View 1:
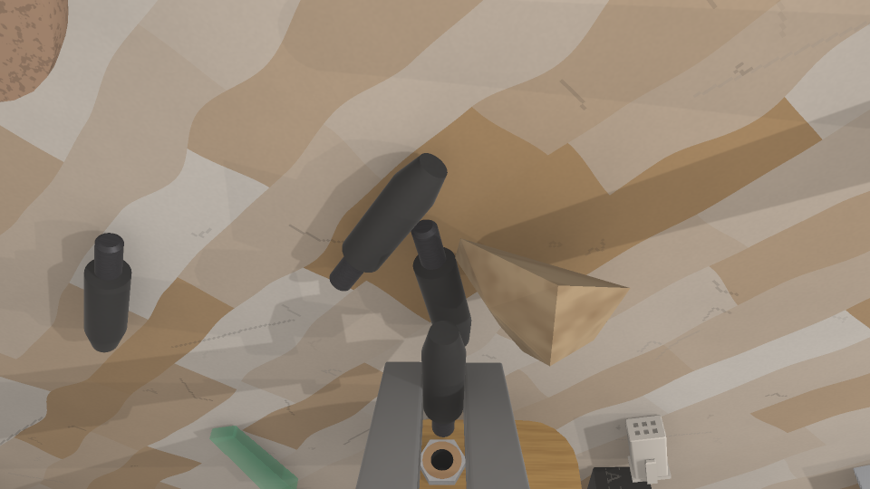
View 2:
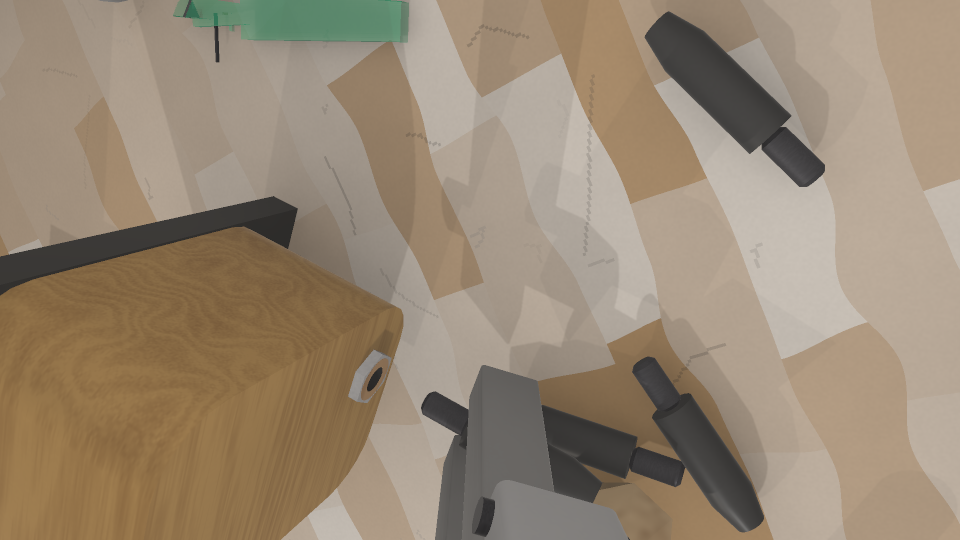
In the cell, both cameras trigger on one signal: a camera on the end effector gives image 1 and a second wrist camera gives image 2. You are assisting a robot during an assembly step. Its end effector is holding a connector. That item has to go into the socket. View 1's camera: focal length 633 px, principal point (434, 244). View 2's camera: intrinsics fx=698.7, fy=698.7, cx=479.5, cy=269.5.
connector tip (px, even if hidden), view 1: (443, 428)
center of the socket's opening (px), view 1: (442, 459)
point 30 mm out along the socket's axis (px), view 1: (442, 398)
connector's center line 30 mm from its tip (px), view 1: (443, 359)
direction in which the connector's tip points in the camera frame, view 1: [0.01, 0.69, 0.72]
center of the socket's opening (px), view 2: (374, 379)
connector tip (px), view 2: (425, 401)
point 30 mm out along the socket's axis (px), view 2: (498, 449)
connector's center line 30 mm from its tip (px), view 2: (552, 472)
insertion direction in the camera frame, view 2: [-0.86, -0.43, 0.27]
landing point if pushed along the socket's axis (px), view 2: (380, 375)
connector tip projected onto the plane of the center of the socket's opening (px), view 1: (443, 450)
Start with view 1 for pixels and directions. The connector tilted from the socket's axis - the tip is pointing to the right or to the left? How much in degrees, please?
0 degrees
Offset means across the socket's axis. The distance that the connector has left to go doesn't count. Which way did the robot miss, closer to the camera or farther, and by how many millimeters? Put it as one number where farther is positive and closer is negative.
+2.6 mm
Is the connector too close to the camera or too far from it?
Too far
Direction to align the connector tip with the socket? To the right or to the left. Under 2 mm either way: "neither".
neither
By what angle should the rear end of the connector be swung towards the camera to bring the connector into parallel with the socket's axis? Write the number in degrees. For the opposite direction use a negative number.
0
